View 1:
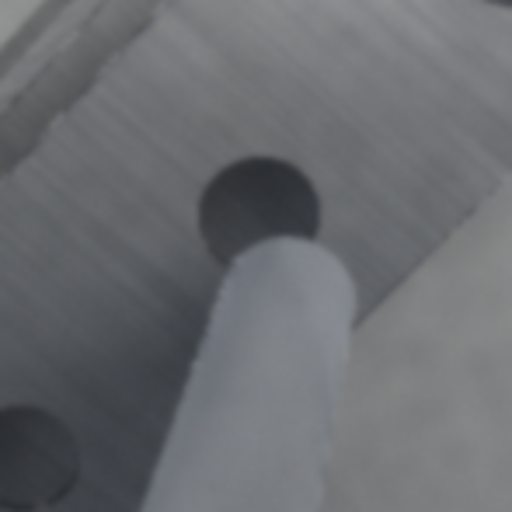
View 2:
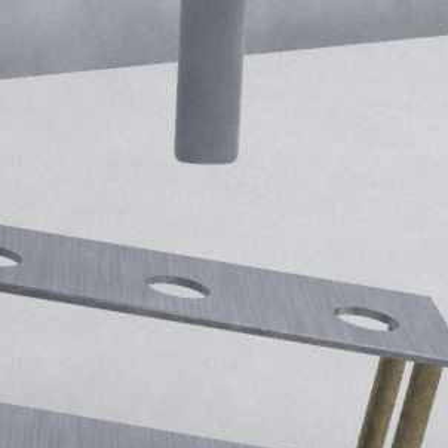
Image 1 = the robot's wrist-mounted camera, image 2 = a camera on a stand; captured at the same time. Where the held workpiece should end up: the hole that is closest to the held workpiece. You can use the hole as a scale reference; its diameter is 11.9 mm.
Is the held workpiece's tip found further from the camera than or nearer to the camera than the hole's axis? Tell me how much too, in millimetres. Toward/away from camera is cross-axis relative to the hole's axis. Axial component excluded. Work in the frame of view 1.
further, 1 mm

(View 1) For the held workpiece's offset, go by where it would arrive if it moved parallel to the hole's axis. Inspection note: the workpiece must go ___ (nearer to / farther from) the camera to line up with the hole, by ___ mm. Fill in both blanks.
Nearer to, 1 mm

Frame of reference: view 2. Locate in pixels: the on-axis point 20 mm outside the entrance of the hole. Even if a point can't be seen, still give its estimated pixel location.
(199, 181)

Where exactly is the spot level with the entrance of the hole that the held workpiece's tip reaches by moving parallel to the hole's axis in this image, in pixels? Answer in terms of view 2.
(178, 288)

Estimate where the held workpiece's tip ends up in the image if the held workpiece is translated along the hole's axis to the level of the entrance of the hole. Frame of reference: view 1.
(266, 219)

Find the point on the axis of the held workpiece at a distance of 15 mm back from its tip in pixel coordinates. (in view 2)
(209, 74)

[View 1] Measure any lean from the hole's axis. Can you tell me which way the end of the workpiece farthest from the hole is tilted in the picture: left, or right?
Left

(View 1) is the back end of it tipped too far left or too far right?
left

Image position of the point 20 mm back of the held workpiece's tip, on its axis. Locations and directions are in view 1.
(265, 383)

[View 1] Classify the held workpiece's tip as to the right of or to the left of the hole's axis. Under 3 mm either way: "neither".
neither

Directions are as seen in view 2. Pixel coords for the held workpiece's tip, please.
(205, 160)

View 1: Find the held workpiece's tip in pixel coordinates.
(288, 295)

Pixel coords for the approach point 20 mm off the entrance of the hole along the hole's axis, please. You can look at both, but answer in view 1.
(276, 276)

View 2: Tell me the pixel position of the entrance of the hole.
(177, 286)

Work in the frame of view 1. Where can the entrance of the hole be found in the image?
(258, 215)

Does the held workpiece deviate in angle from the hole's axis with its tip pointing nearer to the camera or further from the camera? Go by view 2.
nearer
